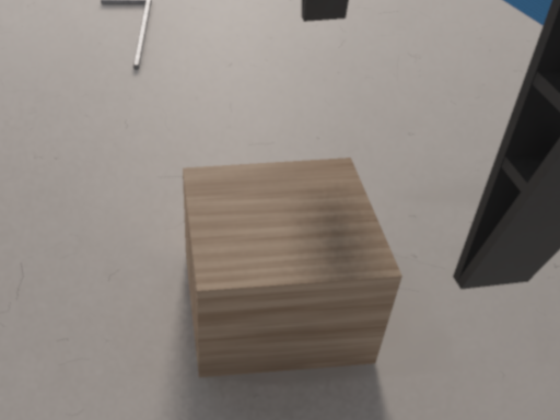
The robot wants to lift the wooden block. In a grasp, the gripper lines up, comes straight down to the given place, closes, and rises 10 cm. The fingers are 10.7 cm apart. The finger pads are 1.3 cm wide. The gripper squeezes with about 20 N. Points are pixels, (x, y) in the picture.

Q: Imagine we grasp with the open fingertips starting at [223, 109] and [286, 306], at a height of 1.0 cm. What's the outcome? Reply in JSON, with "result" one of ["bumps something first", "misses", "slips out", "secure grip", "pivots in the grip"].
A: {"result": "bumps something first"}
